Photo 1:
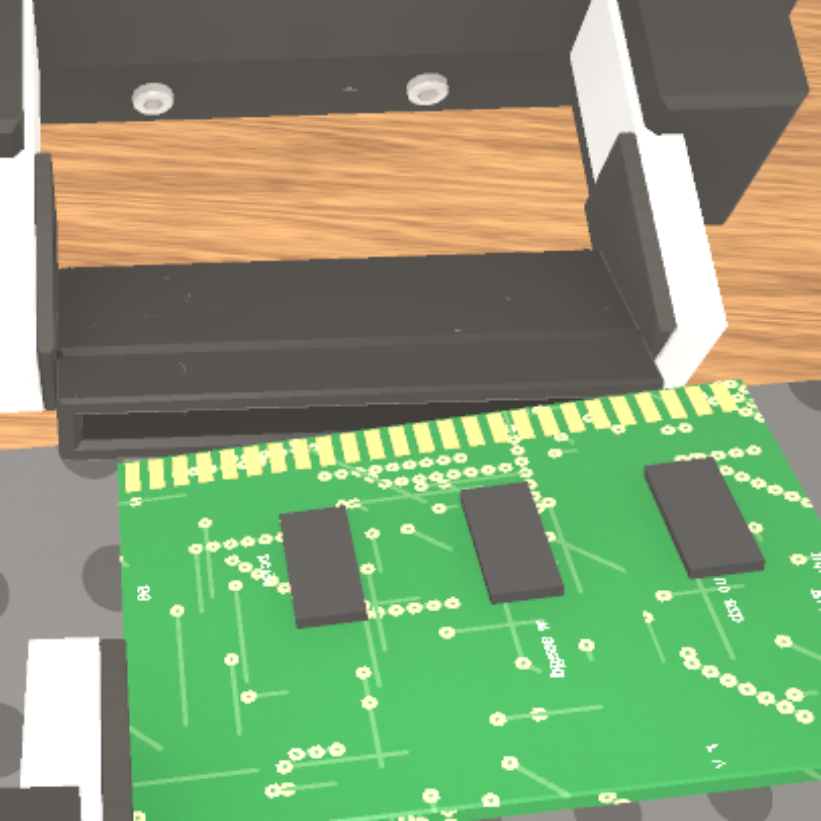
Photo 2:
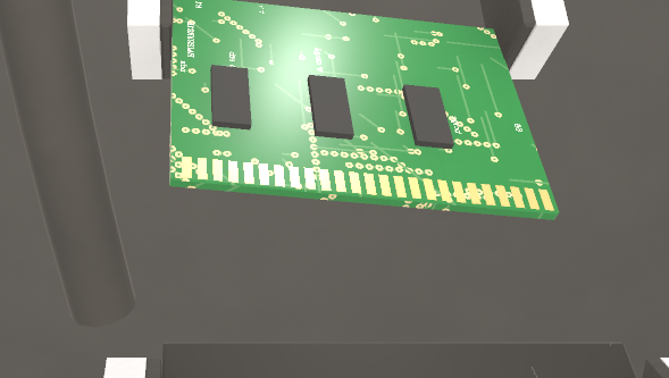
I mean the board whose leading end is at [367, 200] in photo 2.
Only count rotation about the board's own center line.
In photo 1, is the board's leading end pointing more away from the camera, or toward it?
Away
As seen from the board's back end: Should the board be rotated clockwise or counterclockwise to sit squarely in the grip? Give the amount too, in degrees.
Clockwise, 8°
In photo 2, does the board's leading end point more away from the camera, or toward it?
Toward
